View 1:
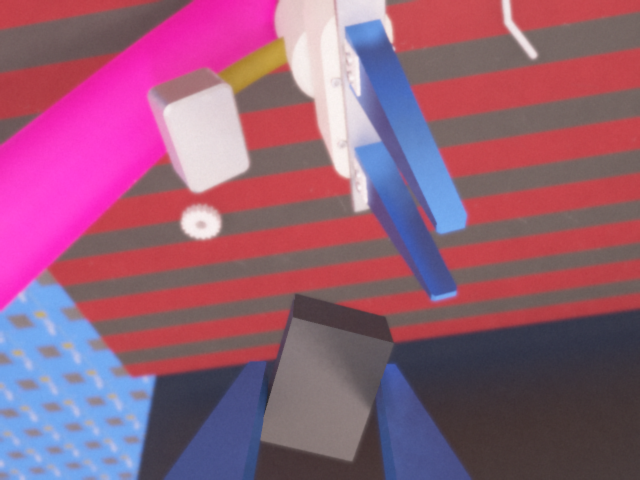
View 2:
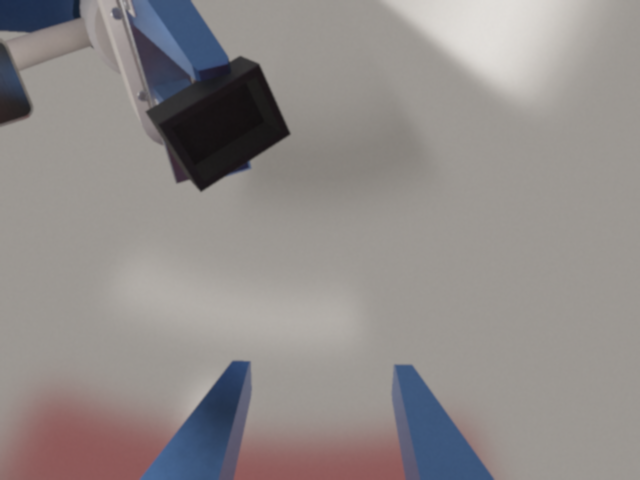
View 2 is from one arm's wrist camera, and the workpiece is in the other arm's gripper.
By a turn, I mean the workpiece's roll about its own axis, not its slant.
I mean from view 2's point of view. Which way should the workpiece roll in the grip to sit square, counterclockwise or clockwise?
Clockwise
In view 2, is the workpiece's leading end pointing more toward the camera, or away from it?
Toward
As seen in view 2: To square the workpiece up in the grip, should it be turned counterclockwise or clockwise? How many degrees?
Clockwise, 15 deg
